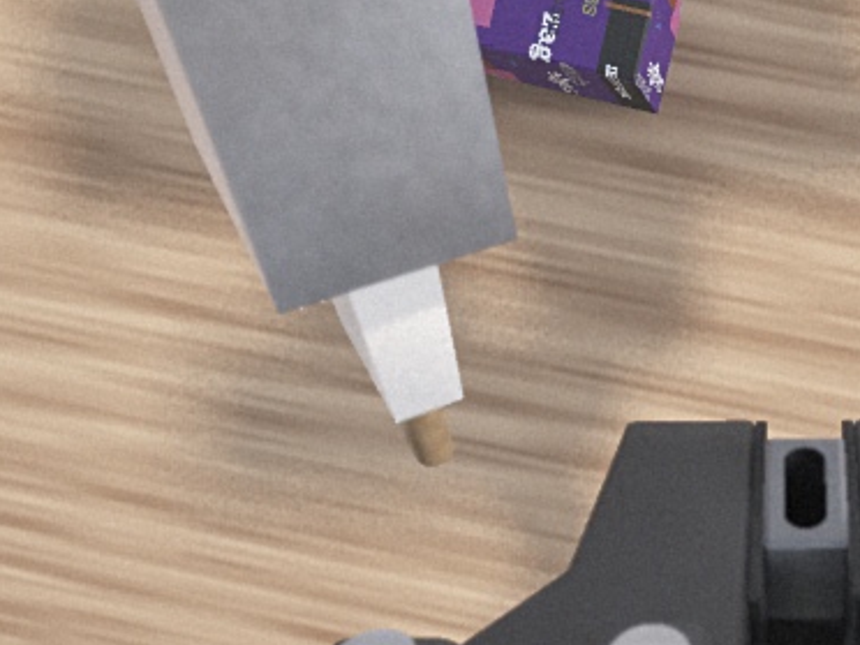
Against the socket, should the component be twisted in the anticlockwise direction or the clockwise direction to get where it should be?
clockwise
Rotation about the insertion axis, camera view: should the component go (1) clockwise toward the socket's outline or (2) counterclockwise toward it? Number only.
1
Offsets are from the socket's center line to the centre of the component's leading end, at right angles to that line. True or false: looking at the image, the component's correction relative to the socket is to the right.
True
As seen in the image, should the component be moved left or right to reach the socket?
Right
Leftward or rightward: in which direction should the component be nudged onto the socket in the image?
Rightward
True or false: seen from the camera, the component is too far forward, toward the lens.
False
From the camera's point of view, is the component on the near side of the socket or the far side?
The far side.
